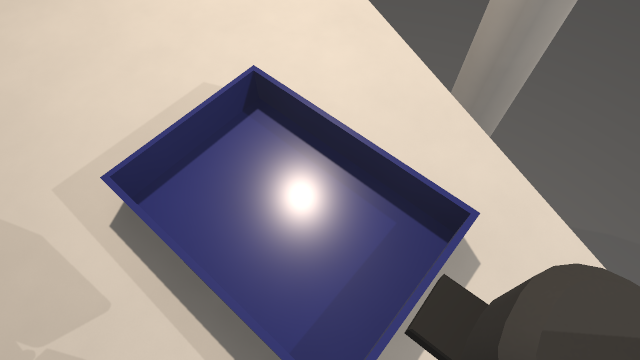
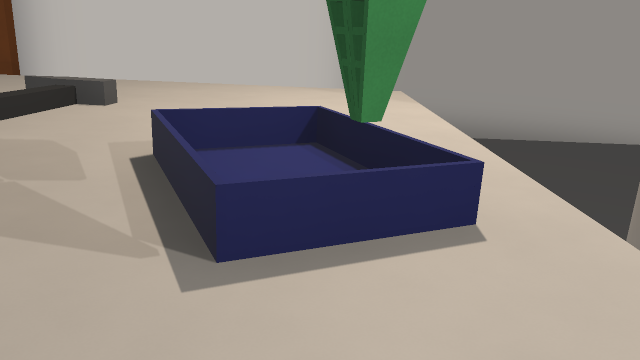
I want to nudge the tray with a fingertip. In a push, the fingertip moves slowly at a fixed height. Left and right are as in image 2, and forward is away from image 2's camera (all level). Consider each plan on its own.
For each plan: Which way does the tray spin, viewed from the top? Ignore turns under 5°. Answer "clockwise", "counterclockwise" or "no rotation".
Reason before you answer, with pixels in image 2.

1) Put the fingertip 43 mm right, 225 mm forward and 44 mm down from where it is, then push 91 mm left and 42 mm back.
Center of mass: (286, 167)
Path: (393, 131) to (264, 137)
Looking along the push, its line passes 41 mm right of the center of mass.
Pushing on the right turns it counterclockwise.
Answer: counterclockwise

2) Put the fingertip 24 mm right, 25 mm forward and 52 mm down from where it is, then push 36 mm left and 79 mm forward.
Center of mass: (286, 167)
Path: (415, 254) to (317, 186)
Looking along the push, its line passes 1 mm left of the center of mass.
That leaves almost no lever to turn it.
Answer: no rotation

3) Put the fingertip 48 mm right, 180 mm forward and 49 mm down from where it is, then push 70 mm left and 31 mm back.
Center of mass: (286, 167)
Path: (410, 151) to (303, 158)
Looking along the push, its line passes 1 mm left of the center of mass.
That leaves almost no lever to turn it.
Answer: no rotation

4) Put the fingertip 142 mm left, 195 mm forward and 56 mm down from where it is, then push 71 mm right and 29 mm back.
Center of mass: (286, 167)
Path: (128, 144) to (223, 159)
Looking along the push, its line passes 3 mm left of the center of mass.
The fingertip meets that side 47° from head-on, so it slides along it, and the force ends up left of the center of mass.
That turns it clockwise.
Answer: clockwise

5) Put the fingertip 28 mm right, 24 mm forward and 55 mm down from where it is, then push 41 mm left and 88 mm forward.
Center of mass: (286, 167)
Path: (426, 263) to (317, 187)
Looking along the push, its line passes 3 mm right of the center of mass.
That leaves almost no lever to turn it.
Answer: no rotation
